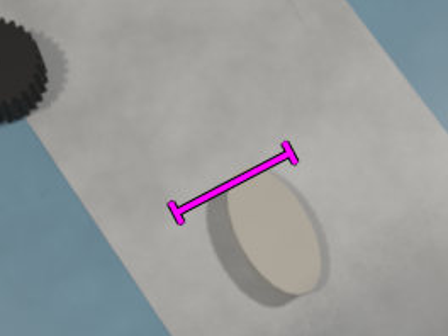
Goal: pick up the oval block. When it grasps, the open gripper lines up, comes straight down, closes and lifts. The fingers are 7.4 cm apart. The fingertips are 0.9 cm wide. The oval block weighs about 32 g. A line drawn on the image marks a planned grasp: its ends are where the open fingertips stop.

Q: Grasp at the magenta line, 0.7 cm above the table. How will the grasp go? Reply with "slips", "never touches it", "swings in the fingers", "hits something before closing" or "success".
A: slips
